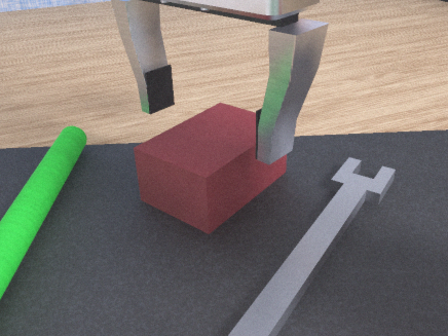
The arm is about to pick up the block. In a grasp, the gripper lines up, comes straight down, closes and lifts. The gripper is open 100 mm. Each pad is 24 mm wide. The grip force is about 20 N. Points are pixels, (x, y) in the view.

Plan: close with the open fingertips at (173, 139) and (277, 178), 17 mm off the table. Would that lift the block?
Yes.
